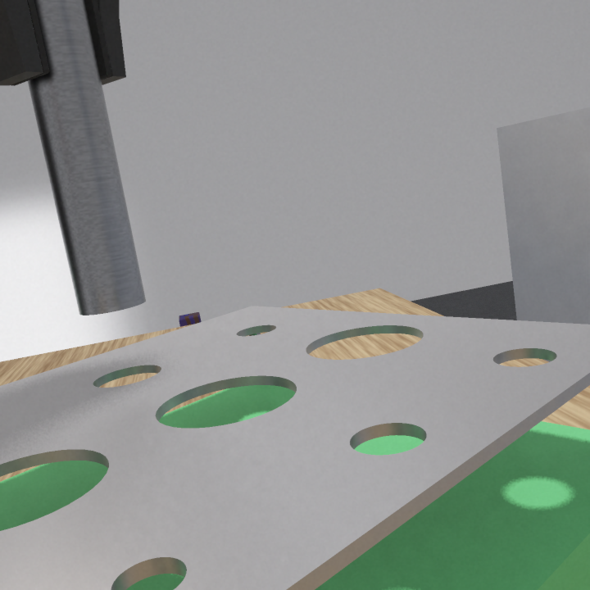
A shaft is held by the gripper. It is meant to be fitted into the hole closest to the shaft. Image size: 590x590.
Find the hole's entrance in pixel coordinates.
(127, 375)
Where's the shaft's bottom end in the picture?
(113, 307)
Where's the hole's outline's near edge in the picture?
(129, 384)
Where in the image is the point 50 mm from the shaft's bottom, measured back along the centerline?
(75, 132)
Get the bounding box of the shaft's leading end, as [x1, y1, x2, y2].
[79, 299, 145, 315]
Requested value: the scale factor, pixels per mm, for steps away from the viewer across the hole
0.8
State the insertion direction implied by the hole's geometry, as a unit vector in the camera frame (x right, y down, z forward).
[0.16, 0.97, 0.17]
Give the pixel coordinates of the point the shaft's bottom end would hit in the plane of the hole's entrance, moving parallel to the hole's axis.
(127, 375)
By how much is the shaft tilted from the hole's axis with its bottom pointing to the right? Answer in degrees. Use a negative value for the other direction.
0
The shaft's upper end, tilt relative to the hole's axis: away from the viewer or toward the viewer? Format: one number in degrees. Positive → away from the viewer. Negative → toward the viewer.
0
